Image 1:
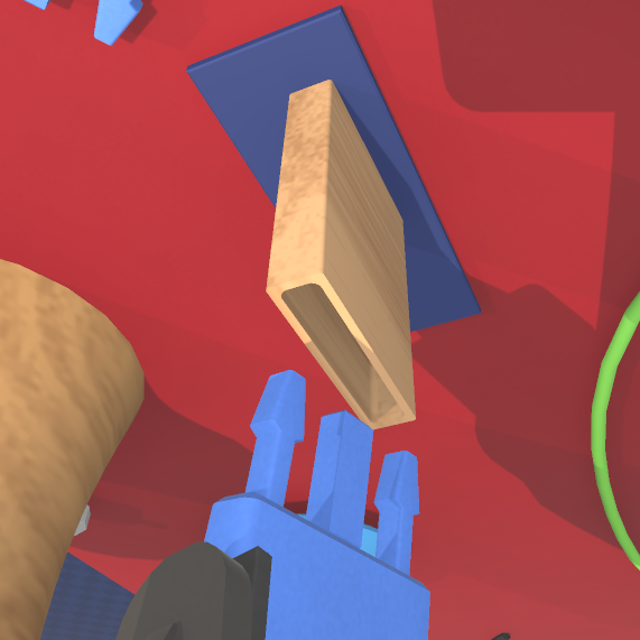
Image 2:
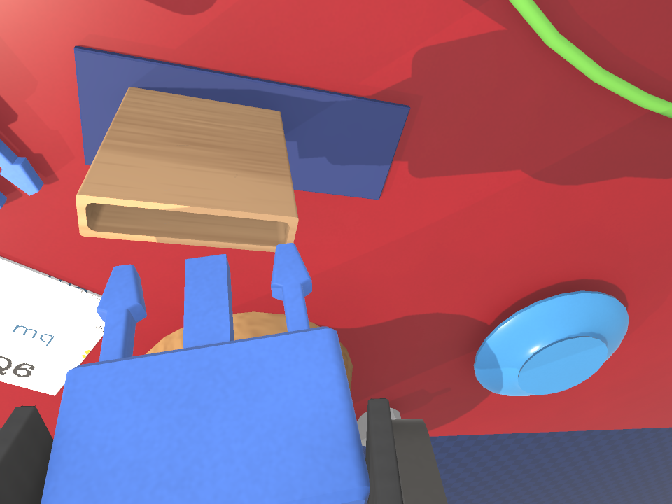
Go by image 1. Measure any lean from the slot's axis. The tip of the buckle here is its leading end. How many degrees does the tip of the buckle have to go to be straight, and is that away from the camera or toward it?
7°, away from the camera

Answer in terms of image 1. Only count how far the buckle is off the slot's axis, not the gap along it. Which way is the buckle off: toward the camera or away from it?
Away from the camera, 3 mm.

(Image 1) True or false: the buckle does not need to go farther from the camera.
True

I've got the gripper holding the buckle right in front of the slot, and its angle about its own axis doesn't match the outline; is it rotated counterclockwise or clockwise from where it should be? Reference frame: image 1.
It's rotated 15° counterclockwise from where it should be.

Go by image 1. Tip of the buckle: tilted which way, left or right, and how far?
6° to the right

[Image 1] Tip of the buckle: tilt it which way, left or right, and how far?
6° to the left

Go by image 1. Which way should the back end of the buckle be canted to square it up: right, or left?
It should be canted right.
